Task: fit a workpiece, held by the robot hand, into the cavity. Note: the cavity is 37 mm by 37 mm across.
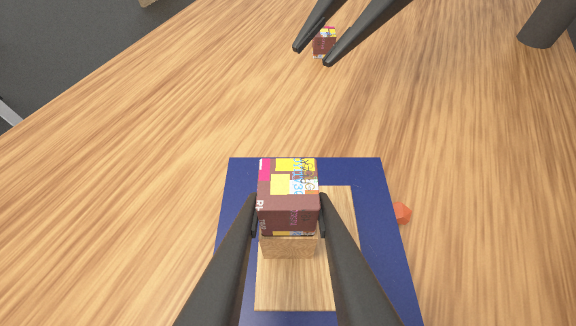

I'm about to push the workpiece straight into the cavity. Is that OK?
Yes. It's lined up and straight, so push it straight in.
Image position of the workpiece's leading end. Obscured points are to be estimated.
(288, 210)
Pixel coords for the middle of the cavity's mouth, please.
(288, 211)
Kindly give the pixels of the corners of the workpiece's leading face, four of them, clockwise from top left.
(265, 189), (311, 189), (314, 234), (262, 234)
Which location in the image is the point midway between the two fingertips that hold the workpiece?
(288, 195)
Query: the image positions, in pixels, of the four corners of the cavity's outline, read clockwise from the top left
(263, 189), (312, 189), (315, 236), (260, 236)
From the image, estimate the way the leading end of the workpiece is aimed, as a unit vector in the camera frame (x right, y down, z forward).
[0.00, 0.58, 0.81]
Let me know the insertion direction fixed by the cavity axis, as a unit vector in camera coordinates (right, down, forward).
[0.00, 0.58, 0.81]
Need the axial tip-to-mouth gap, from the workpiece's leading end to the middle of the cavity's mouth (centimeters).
0.14 cm
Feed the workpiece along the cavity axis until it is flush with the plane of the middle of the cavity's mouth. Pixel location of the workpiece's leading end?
(288, 211)
